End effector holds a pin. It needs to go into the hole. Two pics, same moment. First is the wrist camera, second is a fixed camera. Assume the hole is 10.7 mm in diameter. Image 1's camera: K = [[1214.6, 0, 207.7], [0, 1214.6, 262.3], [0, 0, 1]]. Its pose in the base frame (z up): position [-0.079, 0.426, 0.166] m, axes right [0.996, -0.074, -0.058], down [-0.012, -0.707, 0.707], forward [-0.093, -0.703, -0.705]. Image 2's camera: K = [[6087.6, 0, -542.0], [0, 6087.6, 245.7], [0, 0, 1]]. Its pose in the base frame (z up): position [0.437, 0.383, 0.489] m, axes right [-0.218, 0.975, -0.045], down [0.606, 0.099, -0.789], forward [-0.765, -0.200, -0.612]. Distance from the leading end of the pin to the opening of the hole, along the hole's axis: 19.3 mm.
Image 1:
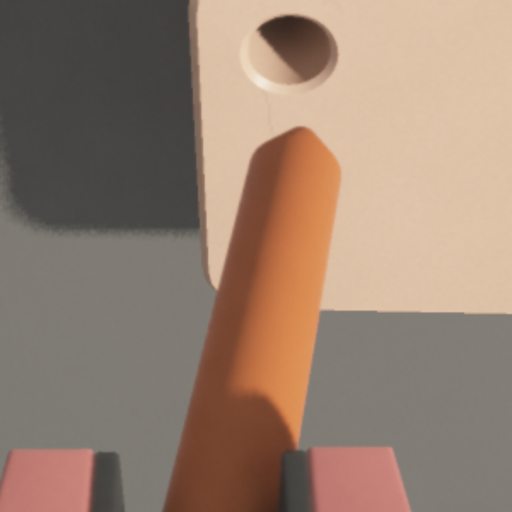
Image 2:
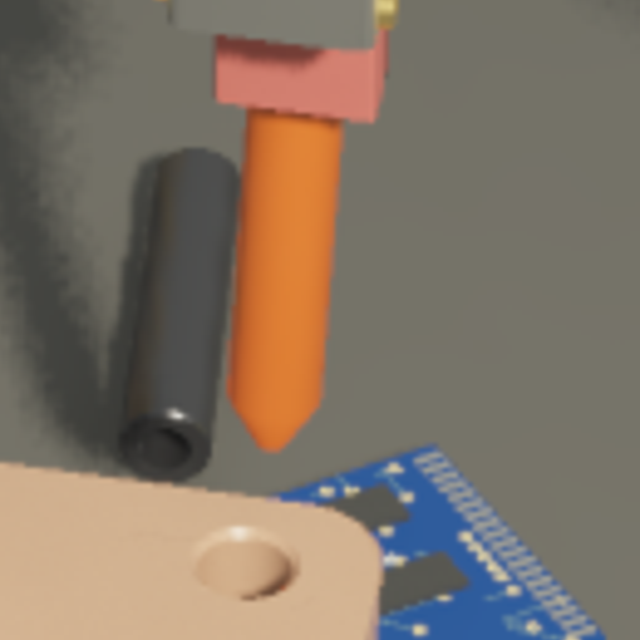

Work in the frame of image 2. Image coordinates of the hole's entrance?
(245, 563)
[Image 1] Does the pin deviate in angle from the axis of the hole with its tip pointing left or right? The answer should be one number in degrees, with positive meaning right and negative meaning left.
7
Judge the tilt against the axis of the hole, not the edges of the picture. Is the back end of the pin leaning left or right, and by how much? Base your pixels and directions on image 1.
Left, 7°
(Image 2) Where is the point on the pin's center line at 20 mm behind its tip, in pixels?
(282, 286)
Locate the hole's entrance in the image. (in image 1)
(289, 55)
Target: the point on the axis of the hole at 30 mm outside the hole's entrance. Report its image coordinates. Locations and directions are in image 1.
(286, 216)
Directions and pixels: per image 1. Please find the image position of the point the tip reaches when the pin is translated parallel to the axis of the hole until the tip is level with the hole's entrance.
(302, 39)
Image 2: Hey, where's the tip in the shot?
(270, 442)
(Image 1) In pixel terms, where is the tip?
(302, 137)
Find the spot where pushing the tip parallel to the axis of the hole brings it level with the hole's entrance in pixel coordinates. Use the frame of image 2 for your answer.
(264, 575)
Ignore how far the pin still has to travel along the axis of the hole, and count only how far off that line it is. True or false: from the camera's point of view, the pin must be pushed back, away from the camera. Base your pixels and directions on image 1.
True
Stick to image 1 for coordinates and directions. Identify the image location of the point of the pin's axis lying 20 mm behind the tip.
(277, 259)
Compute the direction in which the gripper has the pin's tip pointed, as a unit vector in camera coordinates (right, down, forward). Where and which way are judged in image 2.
[0.01, 0.86, 0.51]
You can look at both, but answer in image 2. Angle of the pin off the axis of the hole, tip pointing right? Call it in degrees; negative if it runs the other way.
-1
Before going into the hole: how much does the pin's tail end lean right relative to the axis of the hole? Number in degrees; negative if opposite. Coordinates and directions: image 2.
1
